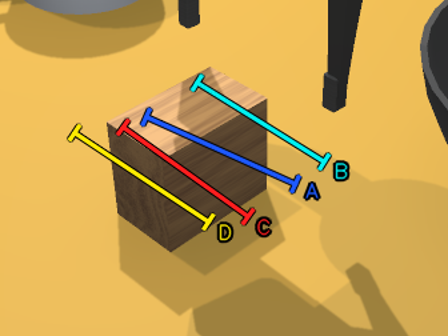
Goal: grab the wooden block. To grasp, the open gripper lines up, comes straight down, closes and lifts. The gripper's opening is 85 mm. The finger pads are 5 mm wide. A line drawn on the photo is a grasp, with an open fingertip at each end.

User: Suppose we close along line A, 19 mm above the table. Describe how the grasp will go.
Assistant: It's held firmly, and lifts cleanly.
